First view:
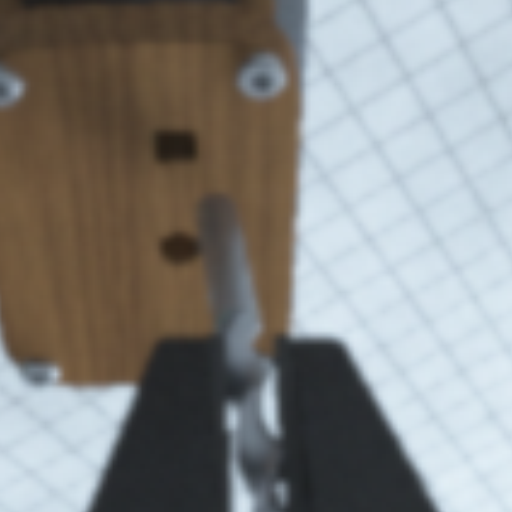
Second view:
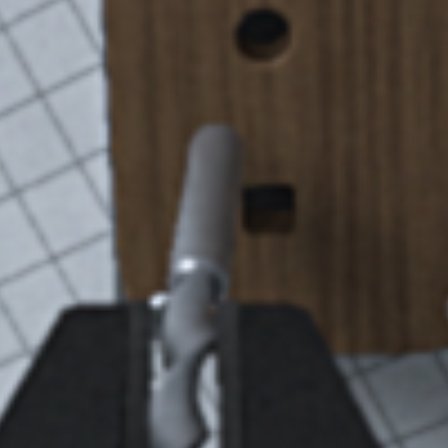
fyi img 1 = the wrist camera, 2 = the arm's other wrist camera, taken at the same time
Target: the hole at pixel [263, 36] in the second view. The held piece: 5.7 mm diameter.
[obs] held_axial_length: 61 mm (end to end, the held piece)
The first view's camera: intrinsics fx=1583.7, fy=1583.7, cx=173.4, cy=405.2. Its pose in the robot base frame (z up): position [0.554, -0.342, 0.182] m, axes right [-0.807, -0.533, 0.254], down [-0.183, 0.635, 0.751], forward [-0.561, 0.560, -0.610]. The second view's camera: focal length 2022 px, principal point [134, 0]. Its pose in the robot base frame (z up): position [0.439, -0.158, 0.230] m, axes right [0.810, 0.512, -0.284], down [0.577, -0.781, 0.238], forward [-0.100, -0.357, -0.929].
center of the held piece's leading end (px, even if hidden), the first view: [215, 207]
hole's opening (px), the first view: [178, 249]
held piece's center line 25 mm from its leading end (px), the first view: [235, 318]
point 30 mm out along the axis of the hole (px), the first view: [182, 414]
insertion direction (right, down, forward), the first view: [-0.02, -0.78, 0.63]
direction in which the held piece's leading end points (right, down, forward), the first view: [-0.08, -0.64, 0.76]
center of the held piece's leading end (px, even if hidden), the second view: [218, 145]
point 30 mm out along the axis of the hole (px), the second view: [268, 119]
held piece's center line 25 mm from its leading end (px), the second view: [200, 273]
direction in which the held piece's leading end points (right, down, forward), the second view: [0.11, -0.42, 0.90]
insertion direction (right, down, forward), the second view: [0.05, -0.24, 0.97]
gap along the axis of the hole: 3.1 mm
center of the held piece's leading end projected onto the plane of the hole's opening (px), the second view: [218, 136]
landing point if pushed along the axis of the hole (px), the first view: [214, 191]
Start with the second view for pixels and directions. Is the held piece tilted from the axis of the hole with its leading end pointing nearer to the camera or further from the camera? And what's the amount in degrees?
11 deg nearer
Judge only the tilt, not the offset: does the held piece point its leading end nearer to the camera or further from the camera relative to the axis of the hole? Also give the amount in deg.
11 deg nearer
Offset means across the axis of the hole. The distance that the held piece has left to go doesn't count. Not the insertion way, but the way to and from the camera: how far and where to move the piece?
11.1 mm closer to the camera
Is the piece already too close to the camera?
No
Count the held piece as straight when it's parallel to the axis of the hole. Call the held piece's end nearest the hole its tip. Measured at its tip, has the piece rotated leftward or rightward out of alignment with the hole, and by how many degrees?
Rightward, 4°
